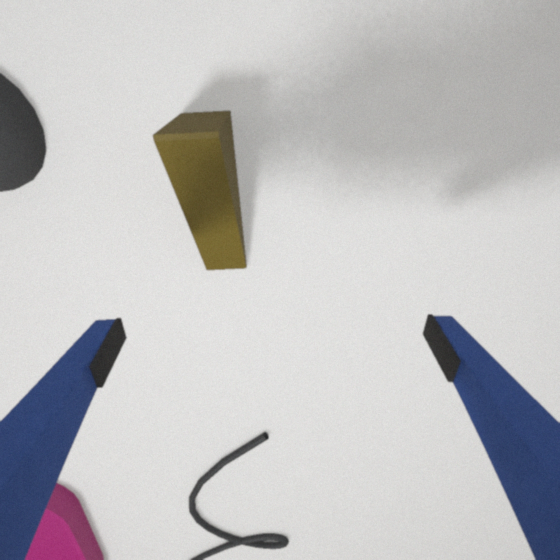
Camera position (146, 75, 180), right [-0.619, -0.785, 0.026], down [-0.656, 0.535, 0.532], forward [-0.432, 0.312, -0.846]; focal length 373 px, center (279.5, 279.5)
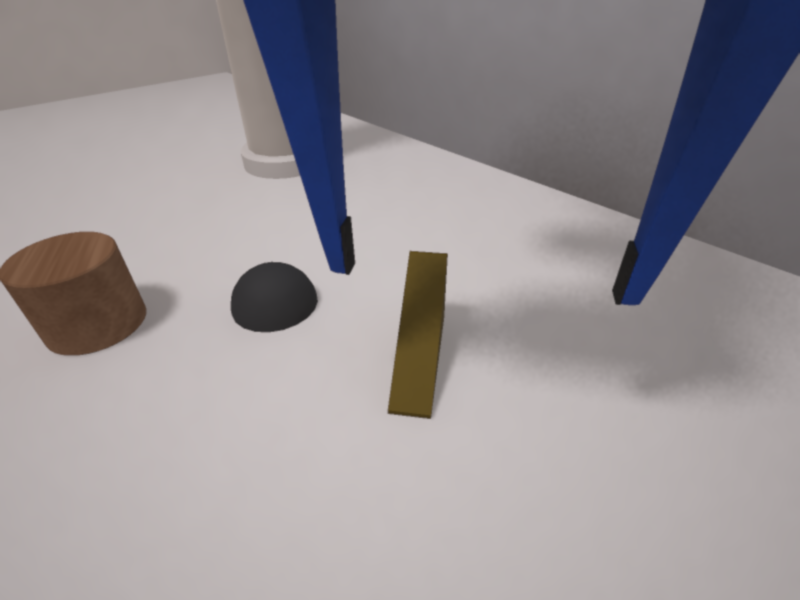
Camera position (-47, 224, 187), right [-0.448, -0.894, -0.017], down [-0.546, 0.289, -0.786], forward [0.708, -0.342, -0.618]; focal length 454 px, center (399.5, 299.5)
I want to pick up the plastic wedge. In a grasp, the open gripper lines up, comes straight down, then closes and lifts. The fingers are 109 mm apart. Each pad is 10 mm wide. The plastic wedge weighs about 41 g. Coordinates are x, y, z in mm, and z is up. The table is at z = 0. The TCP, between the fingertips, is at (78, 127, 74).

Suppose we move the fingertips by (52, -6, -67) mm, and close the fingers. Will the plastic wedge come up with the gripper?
Yes.

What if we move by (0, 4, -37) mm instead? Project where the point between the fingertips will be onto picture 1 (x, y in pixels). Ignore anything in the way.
(267, 278)

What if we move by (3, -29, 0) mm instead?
(339, 277)
